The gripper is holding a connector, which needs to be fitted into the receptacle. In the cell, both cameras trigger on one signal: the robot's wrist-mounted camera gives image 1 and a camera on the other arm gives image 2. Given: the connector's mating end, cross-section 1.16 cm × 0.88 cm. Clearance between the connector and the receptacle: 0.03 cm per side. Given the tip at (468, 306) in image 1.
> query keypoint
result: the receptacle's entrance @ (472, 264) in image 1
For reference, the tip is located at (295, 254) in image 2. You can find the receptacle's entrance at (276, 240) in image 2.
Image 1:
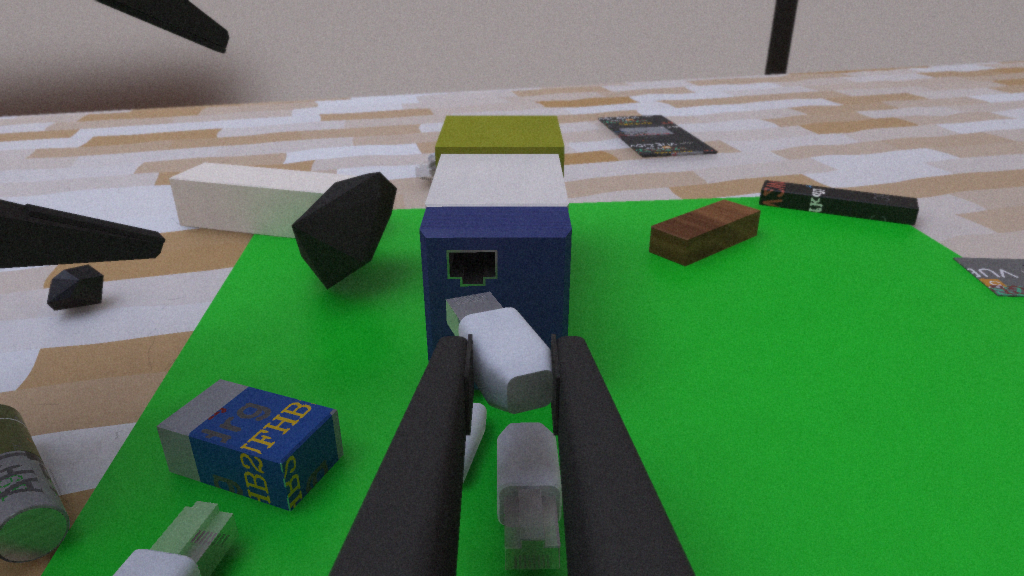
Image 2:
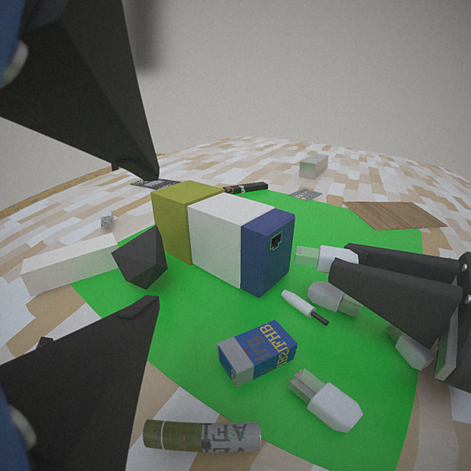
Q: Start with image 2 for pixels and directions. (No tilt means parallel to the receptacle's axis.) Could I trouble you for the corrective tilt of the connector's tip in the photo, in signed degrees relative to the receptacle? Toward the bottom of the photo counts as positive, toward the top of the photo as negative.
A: -12°

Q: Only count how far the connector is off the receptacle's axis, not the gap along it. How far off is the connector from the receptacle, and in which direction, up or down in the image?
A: 4 mm down

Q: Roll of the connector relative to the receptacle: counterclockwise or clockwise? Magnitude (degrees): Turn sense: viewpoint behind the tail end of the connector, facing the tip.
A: 0 degrees

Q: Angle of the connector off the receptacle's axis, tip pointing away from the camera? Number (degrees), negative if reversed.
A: -18

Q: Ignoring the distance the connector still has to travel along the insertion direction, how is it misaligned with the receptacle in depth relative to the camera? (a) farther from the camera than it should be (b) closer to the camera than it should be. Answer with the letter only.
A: a

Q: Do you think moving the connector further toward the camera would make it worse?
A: No
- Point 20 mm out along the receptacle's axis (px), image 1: (468, 299)
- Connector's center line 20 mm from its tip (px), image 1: (496, 345)
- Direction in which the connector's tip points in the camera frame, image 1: [-0.37, -0.41, 0.83]
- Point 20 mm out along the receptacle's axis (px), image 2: (303, 250)
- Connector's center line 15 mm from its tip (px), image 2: (318, 258)
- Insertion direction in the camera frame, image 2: [-0.76, -0.31, 0.57]
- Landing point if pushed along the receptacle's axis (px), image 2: (275, 246)
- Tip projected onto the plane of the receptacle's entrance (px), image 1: (471, 280)

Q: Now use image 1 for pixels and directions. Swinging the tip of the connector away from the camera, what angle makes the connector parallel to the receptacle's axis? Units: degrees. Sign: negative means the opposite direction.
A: -3

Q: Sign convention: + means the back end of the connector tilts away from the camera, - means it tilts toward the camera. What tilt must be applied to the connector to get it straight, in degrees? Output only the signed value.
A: +3
